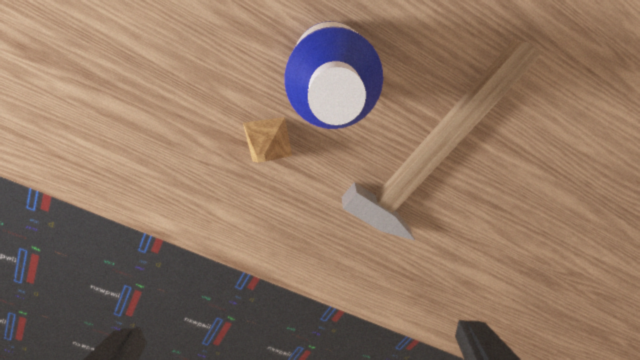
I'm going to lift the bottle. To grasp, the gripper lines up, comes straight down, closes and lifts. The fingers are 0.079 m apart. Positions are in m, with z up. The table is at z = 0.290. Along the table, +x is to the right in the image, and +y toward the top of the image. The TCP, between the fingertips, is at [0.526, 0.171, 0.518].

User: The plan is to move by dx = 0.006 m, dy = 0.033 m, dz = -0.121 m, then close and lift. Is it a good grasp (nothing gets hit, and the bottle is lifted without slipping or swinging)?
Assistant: Yes
